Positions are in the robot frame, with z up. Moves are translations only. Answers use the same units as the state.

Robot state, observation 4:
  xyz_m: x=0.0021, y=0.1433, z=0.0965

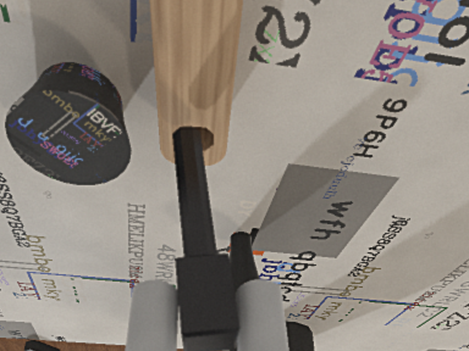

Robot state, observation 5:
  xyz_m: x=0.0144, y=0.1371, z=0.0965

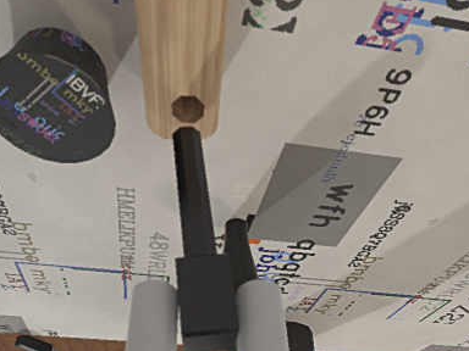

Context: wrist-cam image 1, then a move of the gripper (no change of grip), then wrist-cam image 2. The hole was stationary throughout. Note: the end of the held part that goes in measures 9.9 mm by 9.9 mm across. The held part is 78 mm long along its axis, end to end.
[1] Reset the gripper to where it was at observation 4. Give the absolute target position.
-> x=0.0021, y=0.1433, z=0.0965
